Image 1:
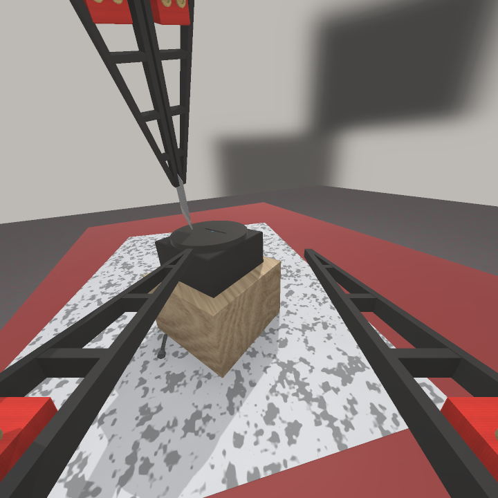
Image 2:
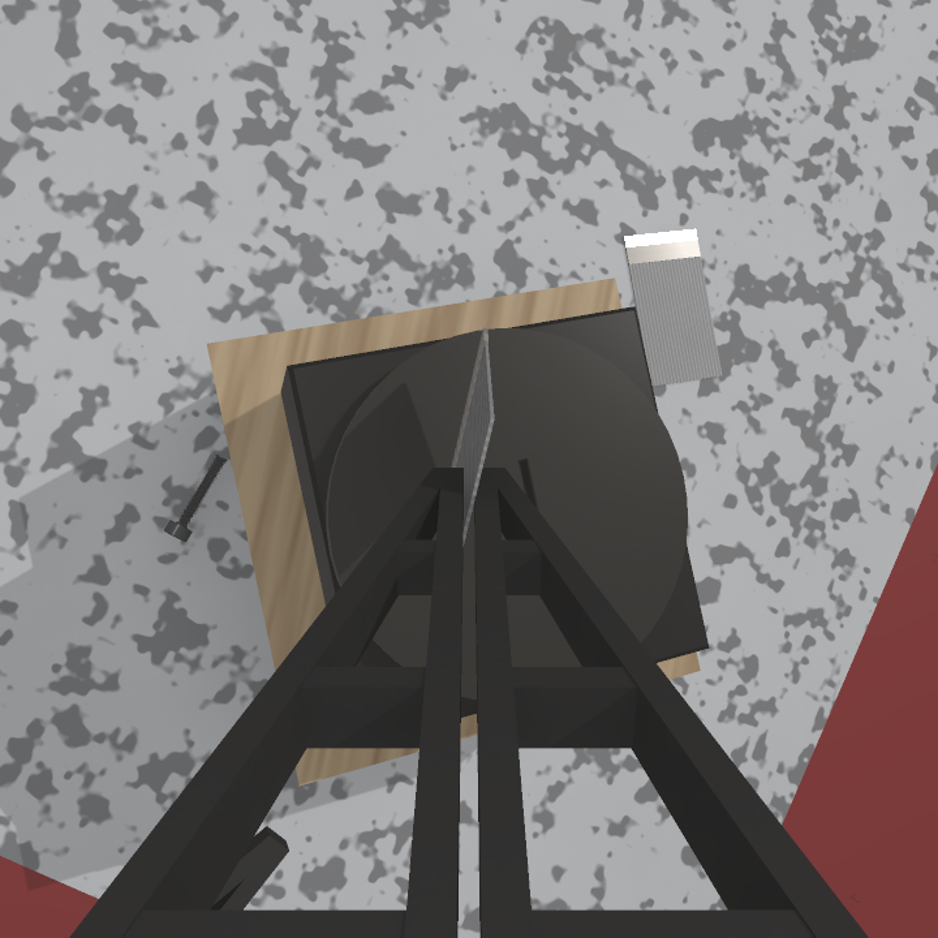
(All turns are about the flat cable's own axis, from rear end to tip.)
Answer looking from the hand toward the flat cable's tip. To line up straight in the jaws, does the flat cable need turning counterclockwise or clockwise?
counterclockwise

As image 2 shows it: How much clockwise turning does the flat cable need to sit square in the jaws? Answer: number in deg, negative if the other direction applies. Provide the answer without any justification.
-12.5

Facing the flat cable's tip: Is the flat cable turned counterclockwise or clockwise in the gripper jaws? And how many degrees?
12.5° counterclockwise

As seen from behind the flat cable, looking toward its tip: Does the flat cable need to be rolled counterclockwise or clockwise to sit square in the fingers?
counterclockwise

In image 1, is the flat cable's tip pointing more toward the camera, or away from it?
away

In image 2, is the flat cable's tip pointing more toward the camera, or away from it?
away
